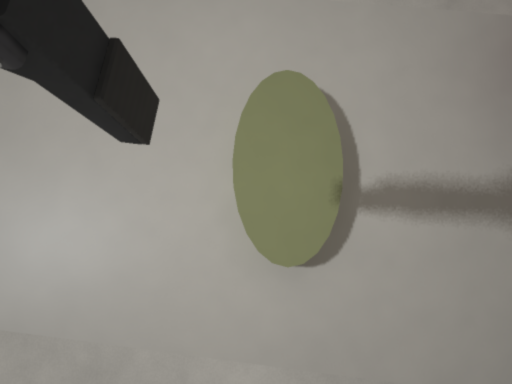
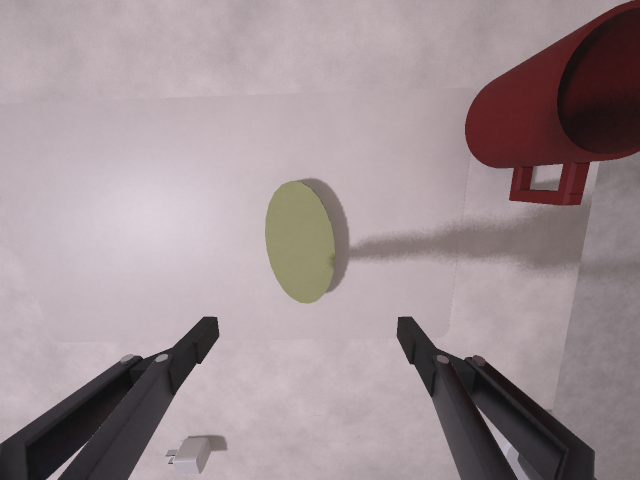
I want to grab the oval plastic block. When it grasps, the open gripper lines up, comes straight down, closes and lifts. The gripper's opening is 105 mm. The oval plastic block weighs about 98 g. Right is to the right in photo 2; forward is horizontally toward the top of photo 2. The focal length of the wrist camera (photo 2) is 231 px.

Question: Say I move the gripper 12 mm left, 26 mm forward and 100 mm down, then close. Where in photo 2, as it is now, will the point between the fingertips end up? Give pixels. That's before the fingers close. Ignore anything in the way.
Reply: (302, 241)

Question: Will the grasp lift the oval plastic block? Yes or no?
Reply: Yes

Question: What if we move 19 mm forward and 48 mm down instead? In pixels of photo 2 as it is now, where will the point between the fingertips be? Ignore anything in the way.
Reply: (311, 267)

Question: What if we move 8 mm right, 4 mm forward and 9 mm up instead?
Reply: (320, 330)

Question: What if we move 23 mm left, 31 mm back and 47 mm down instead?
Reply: (283, 325)

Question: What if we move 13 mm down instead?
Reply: (308, 314)

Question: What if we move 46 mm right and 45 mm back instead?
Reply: (380, 389)

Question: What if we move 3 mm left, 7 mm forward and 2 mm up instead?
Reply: (300, 318)

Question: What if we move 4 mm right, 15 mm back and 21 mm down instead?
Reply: (315, 327)

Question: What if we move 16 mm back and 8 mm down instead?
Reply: (308, 340)
